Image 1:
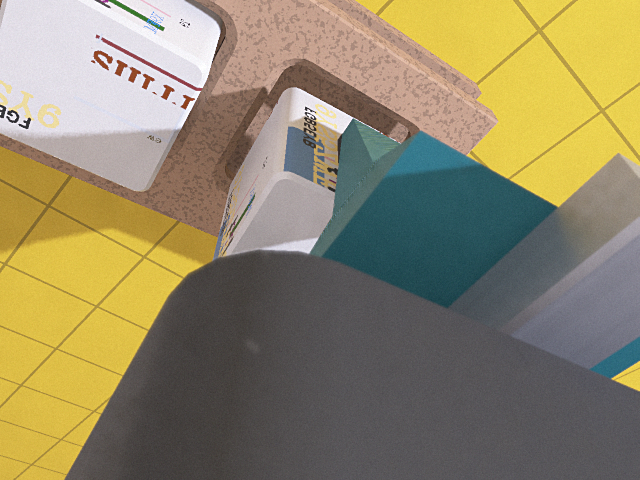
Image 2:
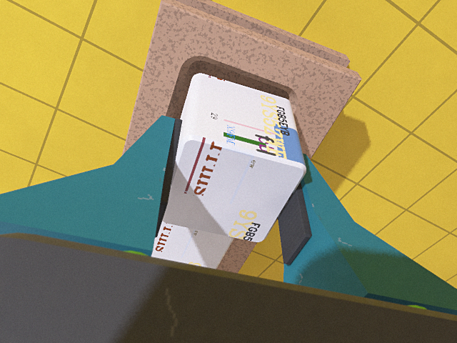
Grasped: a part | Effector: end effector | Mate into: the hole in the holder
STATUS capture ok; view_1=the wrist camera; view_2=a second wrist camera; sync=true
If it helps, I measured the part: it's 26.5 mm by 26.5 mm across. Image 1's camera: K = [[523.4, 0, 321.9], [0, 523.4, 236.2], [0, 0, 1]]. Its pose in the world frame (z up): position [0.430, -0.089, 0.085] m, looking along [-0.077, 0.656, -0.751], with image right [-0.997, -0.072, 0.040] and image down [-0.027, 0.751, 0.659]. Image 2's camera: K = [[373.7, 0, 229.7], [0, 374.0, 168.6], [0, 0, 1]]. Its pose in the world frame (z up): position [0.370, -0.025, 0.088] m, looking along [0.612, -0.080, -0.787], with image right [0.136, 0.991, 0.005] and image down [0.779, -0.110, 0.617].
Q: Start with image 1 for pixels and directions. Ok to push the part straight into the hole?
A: Not yet. Swing the part's rear end 2° to the right, pivoting on its leading end. Turn it 3° clockwise, as seen from its rear end. Shift the part 1 mm toward the viewer. Then slide it straight in.
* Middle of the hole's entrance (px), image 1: (316, 160)
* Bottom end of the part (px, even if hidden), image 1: (317, 170)
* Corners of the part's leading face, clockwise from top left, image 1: (290, 86), (408, 149), (339, 237), (231, 189)
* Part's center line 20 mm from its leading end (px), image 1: (316, 237)
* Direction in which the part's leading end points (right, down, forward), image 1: [0.00, -0.65, 0.76]
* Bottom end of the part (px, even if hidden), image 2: (228, 126)
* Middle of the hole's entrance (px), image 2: (225, 123)
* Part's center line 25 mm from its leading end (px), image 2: (228, 190)
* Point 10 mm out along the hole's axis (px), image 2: (225, 144)
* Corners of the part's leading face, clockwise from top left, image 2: (196, 72), (289, 101), (255, 170), (173, 149)
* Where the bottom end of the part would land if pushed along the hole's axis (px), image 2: (228, 123)
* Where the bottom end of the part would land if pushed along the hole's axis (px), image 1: (317, 164)

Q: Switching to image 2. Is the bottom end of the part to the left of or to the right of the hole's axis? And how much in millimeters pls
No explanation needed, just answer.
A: Right, 1 mm

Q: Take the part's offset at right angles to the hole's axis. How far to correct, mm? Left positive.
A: 1 mm
